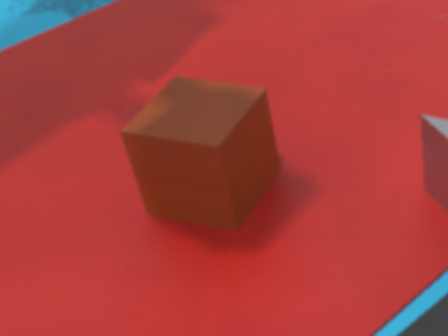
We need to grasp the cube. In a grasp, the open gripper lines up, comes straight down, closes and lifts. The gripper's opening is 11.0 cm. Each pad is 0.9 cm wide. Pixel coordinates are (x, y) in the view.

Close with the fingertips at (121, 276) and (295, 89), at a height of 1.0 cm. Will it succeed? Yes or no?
Yes
